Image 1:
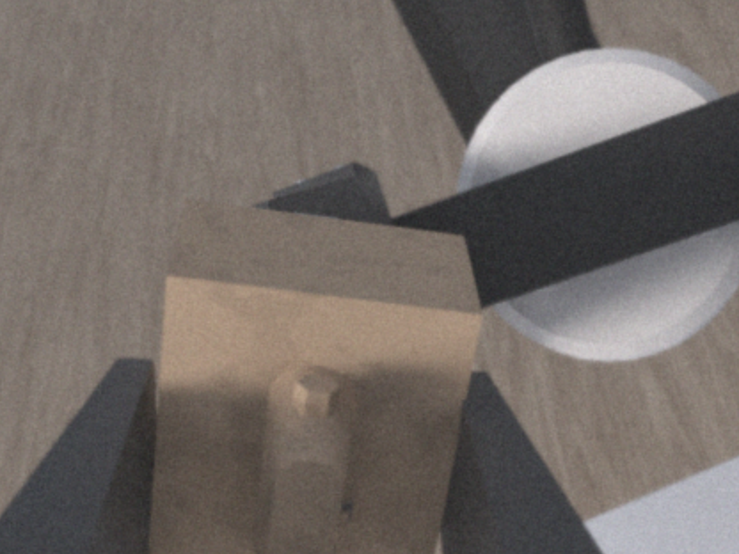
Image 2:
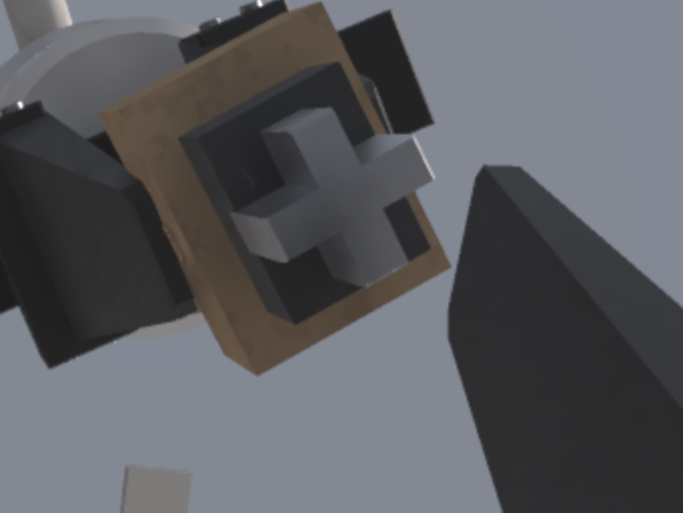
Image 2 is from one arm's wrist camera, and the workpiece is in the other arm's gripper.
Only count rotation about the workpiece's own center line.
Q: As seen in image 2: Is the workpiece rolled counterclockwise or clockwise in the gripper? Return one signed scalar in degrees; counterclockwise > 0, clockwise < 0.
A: 5
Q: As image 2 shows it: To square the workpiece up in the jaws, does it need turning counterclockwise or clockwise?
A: Clockwise
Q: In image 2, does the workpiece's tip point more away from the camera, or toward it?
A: Toward
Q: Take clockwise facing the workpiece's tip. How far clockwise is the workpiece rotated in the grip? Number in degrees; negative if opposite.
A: -5
